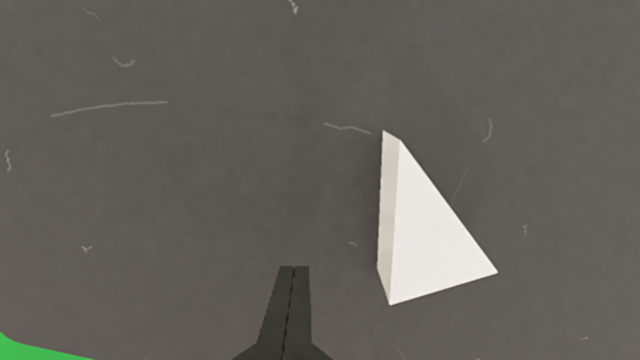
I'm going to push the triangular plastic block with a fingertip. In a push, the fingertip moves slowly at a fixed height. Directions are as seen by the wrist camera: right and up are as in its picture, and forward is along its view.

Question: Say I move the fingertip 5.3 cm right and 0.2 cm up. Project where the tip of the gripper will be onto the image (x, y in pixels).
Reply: (420, 276)

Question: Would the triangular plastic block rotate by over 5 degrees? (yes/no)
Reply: yes
